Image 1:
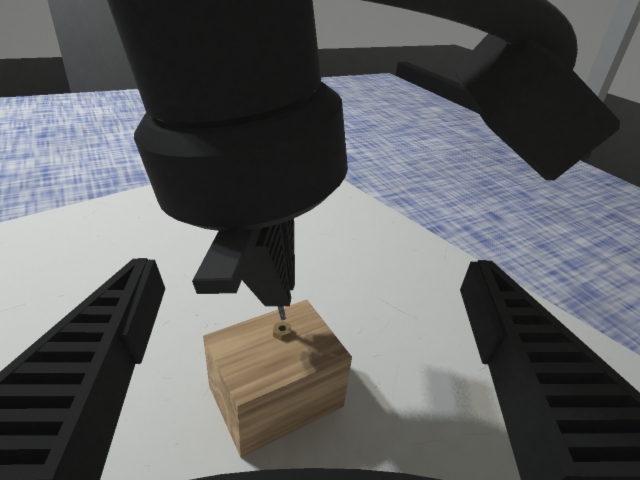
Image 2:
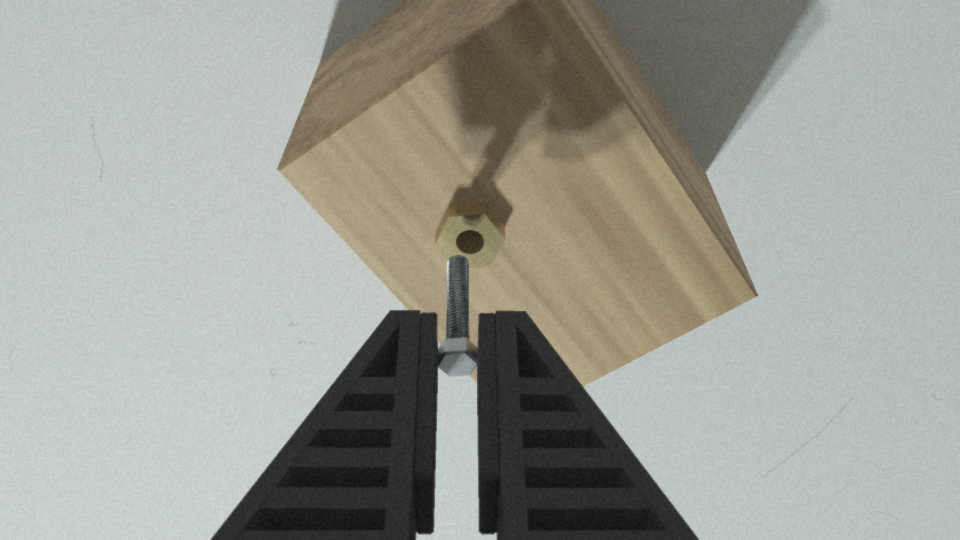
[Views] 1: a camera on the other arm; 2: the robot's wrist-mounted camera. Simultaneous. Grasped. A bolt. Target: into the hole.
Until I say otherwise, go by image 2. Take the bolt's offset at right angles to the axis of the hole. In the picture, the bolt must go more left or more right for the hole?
More right
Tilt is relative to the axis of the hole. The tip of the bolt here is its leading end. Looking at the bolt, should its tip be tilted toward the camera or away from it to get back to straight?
away
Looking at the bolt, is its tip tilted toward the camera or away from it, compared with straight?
toward
